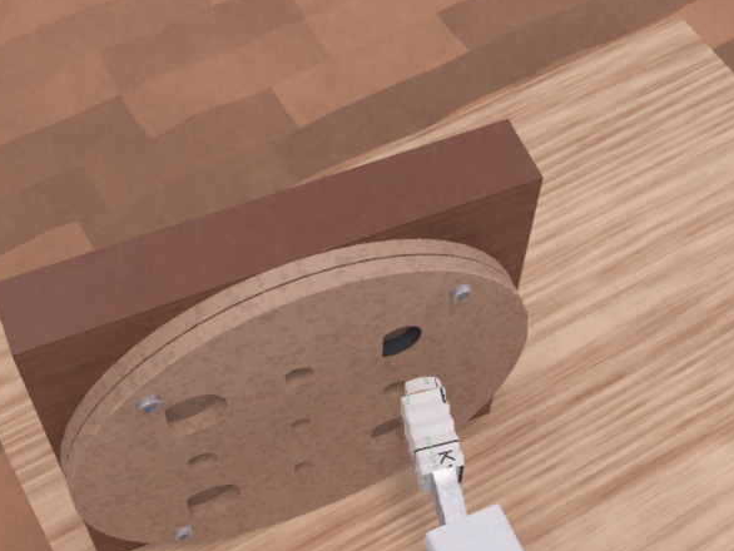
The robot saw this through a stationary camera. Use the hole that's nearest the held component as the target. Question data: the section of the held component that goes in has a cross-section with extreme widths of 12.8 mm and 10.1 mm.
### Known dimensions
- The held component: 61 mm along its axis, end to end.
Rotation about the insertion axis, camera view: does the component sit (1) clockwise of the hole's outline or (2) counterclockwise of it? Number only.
2

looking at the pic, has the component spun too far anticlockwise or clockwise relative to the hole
anticlockwise

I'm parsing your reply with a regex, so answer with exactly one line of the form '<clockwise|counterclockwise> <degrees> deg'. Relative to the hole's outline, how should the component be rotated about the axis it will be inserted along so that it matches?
clockwise 5 deg

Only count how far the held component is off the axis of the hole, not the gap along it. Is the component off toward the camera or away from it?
away

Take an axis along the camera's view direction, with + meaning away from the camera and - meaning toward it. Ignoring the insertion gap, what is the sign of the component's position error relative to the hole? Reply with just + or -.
+

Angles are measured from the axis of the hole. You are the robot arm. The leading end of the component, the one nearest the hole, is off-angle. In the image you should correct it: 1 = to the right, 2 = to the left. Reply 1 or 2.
2

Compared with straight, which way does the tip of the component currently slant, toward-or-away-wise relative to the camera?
Toward the camera

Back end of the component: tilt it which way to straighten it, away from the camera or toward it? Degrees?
Toward the camera, 5°
